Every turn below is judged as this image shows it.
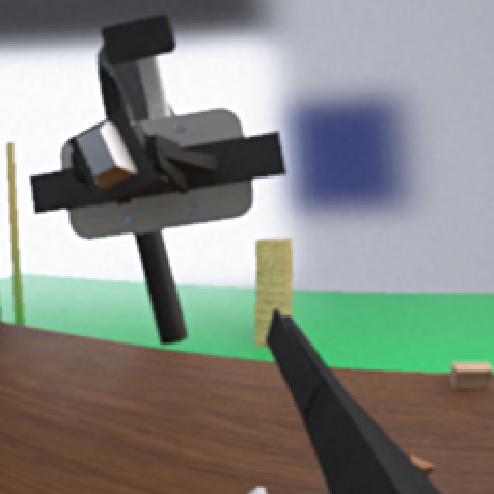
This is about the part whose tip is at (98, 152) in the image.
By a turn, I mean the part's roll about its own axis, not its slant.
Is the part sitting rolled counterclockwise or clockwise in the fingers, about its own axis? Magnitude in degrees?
Counterclockwise, 17 degrees
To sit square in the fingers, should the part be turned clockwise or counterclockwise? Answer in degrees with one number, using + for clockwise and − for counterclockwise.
17
